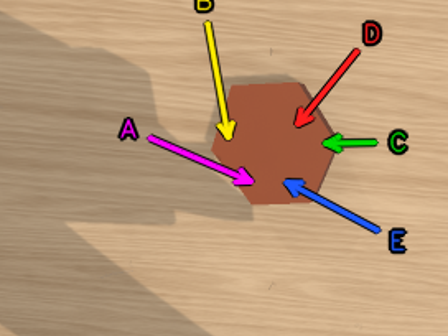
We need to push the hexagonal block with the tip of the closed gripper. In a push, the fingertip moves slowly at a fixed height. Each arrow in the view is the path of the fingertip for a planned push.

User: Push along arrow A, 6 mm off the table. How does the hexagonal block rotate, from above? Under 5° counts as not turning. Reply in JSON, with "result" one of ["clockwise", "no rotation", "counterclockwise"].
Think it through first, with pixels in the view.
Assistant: The push goes from [150, 138] to [250, 181].
In the view, it goes mostly right.
The center of mass is at [277, 146].
The push's line passes below the center of mass.
Pushing right, below the center of mass, turns it counterclockwise.
Answer: {"result": "counterclockwise"}
